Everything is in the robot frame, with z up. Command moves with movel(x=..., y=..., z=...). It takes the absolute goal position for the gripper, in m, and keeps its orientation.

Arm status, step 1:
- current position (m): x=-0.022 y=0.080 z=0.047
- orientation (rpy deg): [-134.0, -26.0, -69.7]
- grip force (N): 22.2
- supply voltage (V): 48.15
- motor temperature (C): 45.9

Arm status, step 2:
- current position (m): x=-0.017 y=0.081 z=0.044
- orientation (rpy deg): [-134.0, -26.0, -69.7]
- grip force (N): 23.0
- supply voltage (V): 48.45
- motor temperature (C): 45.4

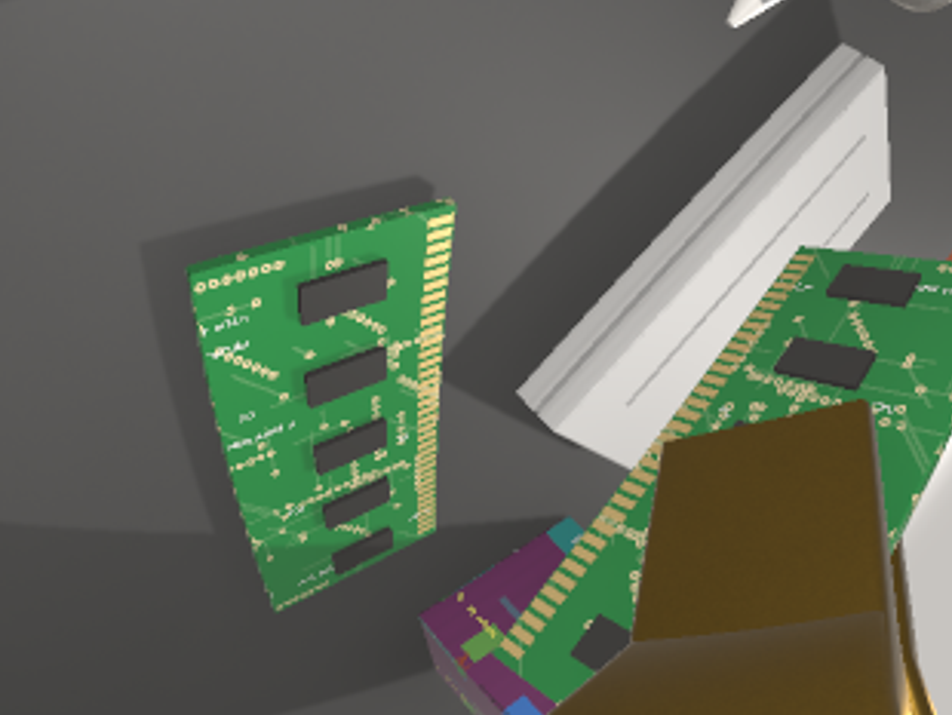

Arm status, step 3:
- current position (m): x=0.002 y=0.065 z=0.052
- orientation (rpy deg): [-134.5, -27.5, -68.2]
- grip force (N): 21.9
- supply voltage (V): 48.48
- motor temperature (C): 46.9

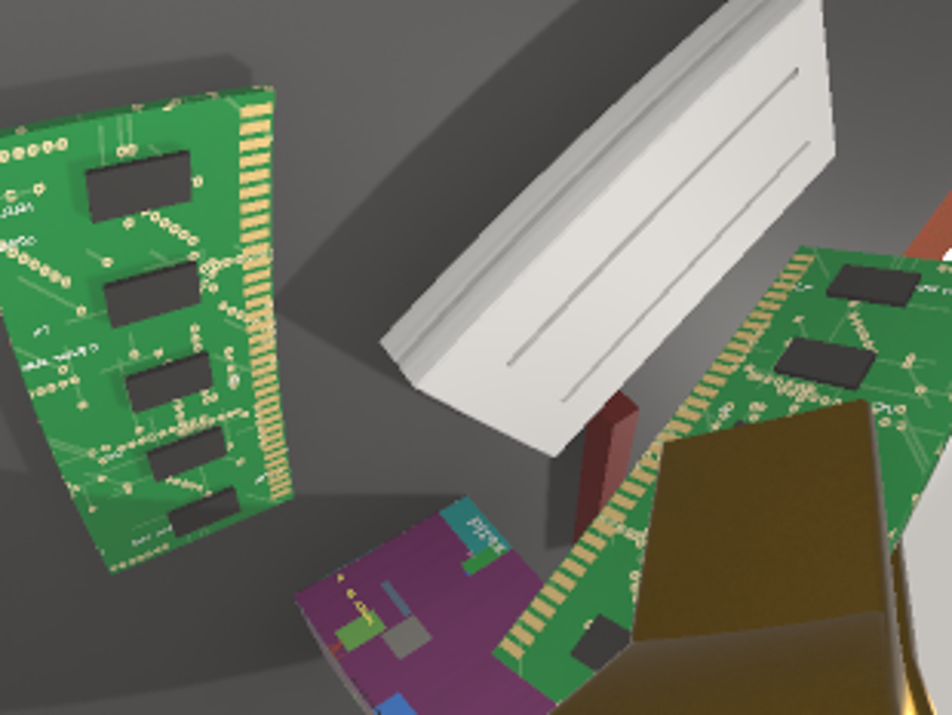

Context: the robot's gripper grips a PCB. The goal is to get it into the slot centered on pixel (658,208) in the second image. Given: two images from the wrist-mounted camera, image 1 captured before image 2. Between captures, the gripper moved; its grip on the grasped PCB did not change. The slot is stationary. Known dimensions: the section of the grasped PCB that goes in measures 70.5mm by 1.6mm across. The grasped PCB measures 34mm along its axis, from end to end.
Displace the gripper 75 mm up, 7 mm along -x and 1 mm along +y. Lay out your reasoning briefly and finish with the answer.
Now at x=0.002 y=0.065 z=0.052
Move by x=-0.007 y=0.001 z=0.075
x: 0.002 - 0.007 = -0.005
y: 0.065 + 0.001 = 0.066
z: 0.052 + 0.075 = 0.127
Answer: movel(x=-0.005, y=0.066, z=0.127)
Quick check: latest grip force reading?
21.9 N
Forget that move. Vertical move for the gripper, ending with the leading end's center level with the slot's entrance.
movel(x=0.002, y=0.065, z=0.020)
